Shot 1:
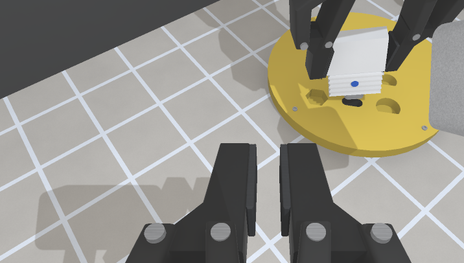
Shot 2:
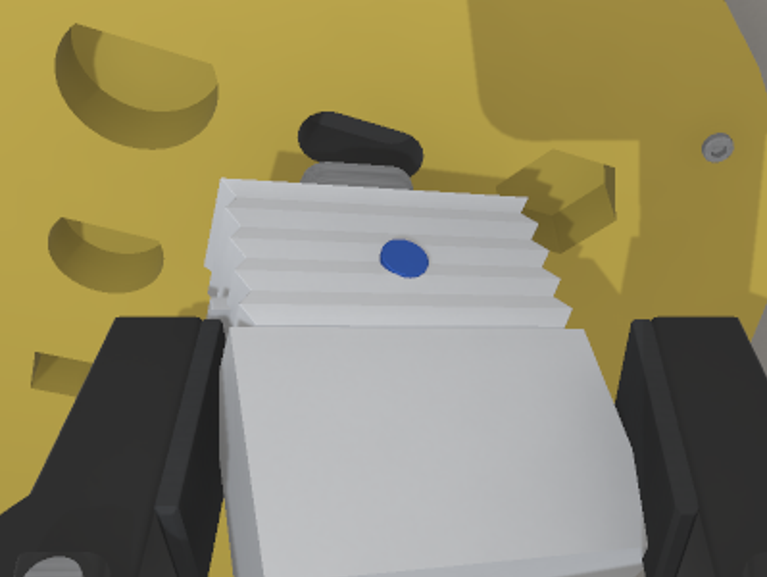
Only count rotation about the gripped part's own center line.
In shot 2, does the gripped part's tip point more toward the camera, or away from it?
Away

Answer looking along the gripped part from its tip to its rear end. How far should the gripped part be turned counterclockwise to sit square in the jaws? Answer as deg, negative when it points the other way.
-17.9
